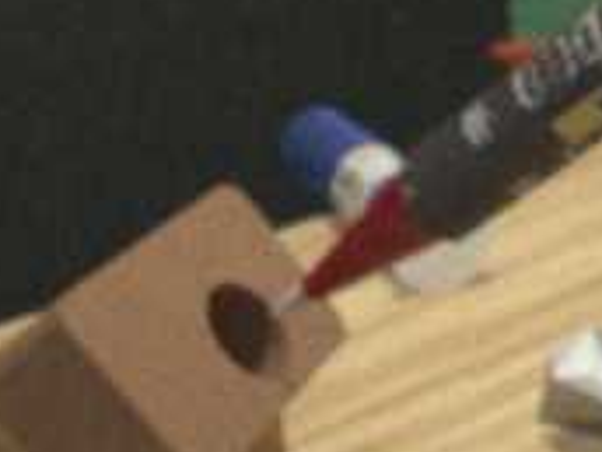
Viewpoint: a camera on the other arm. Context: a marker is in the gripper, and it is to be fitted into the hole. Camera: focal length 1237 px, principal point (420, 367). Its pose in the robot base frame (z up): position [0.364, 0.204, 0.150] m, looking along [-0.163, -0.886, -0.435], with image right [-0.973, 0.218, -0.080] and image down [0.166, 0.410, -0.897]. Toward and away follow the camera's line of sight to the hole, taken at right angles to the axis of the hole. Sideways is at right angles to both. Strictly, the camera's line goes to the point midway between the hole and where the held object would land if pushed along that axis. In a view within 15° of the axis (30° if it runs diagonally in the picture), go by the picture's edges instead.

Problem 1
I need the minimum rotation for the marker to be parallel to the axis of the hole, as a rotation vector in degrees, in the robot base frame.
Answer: [0, 0, 0]

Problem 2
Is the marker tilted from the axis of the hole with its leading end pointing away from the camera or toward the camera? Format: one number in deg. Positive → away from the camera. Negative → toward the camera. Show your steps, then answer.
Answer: If it were straight, the marker would be seen about 55° from end-on
It's seen about 55° from end-on
Its back end leans 55 - 55 = 0°
So: 0

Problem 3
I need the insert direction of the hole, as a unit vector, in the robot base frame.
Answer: [0.70, -0.42, -0.58]

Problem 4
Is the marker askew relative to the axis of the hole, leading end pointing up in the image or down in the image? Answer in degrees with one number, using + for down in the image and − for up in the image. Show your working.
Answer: Leading end at (274, 317)
50 mm back along its center line: (456, 181)
If it were straight, that would be at (457, 182)
The difference has a component of 1.0 px up in the image
At about 5.57 px/mm, that's 1.0 / 5.57 = 0.2 mm
Its back end leans asin(0.2 / 50) = 0° that way
So: 0

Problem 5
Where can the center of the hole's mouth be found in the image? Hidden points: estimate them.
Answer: (249, 330)

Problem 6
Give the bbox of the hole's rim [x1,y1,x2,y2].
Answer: [205, 282, 291, 379]

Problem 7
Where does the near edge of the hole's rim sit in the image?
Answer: (222, 350)

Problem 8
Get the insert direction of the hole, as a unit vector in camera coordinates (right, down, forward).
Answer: [-0.72, 0.47, 0.51]

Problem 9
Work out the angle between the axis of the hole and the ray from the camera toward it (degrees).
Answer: 54°

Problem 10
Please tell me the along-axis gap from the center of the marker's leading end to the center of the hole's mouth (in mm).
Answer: 6.5 mm

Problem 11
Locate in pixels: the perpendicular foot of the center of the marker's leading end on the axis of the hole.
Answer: (270, 315)

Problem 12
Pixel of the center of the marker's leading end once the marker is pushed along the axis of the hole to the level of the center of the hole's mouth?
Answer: (253, 332)
